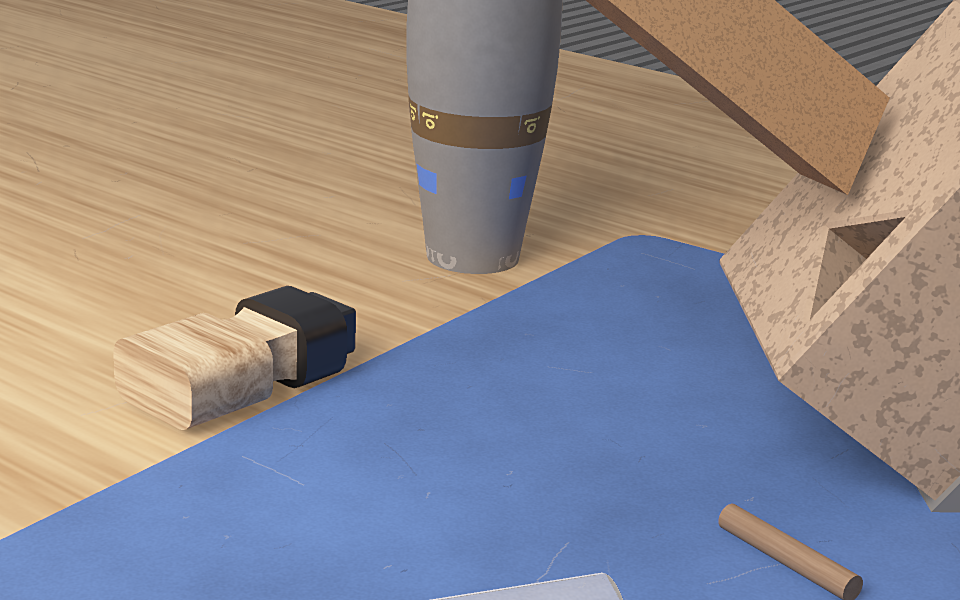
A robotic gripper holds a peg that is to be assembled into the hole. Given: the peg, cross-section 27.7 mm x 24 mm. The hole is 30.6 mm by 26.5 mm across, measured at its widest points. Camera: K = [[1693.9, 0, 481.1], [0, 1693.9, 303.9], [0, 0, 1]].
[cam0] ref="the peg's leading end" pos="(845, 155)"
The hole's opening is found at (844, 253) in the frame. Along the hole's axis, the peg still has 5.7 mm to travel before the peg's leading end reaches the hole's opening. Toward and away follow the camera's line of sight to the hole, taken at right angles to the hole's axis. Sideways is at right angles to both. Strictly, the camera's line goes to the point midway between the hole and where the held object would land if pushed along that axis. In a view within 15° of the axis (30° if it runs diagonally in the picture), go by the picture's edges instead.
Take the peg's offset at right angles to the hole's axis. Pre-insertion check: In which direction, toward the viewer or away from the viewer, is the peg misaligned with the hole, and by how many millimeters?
Away from the viewer, 22 mm
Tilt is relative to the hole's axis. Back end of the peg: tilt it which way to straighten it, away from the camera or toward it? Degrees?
Away from the camera, 2°
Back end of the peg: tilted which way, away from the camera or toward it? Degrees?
Toward the camera, 2°
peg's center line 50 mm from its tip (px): (679, 18)
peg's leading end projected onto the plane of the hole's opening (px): (863, 170)
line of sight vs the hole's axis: 66°
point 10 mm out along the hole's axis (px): (810, 226)
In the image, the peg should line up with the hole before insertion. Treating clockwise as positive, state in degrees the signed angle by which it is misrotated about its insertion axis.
-42°
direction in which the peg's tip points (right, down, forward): [0.77, 0.56, 0.30]
